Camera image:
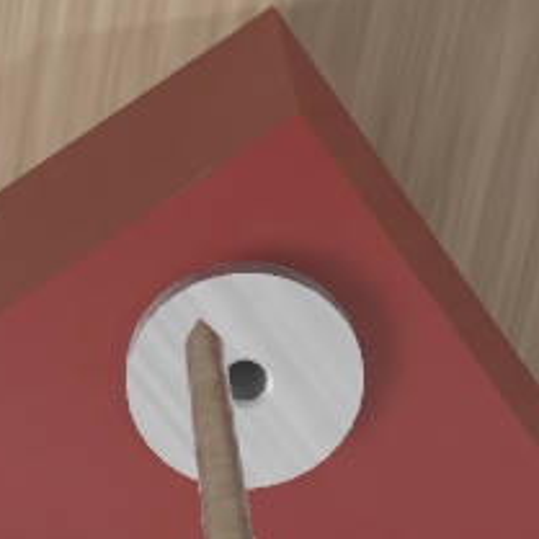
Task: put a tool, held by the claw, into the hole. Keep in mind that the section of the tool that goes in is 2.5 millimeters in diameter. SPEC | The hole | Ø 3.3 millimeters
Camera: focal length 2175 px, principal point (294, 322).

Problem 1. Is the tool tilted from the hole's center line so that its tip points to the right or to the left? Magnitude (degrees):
1° left
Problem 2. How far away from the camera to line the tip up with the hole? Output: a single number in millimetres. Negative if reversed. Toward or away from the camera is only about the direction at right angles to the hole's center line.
12.4
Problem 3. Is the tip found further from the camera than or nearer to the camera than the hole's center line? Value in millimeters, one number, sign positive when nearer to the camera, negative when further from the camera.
12.4
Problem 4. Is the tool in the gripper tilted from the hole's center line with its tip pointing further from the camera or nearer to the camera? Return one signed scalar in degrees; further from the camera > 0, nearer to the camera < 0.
-3
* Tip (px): (200, 321)
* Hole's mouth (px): (245, 383)
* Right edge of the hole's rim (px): (268, 380)
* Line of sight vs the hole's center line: 25°
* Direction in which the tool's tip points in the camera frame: [-0.10, -0.43, 0.90]
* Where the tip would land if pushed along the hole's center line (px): (191, 227)
